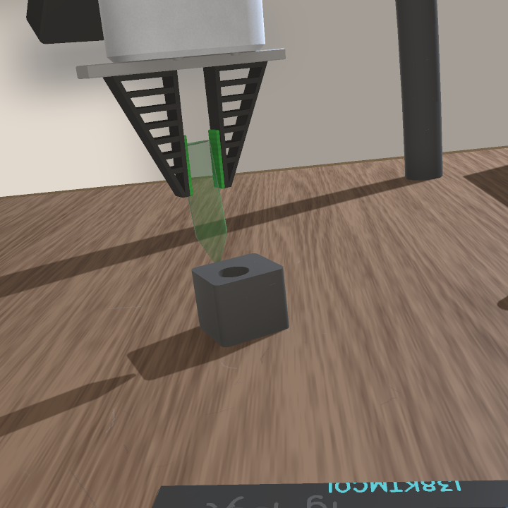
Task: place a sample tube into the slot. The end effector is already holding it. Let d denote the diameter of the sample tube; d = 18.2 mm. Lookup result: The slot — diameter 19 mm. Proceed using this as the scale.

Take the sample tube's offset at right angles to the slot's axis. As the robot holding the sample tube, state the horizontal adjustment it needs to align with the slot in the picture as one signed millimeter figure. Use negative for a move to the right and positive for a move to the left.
-9 mm
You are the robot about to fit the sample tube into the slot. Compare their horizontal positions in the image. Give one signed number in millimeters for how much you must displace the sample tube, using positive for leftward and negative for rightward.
-9 mm
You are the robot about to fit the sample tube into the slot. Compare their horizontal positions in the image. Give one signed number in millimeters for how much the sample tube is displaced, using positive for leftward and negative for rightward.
+9 mm
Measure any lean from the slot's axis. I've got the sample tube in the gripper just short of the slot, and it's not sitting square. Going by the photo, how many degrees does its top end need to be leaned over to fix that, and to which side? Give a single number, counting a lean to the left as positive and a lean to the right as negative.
-4°
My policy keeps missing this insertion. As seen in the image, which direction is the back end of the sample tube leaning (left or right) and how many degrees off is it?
Left, 4 degrees
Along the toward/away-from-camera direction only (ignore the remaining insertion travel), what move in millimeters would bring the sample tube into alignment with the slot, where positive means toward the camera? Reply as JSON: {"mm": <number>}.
{"mm": -5}
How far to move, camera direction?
5 mm away from the camera.
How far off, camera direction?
5 mm too close to the camera.
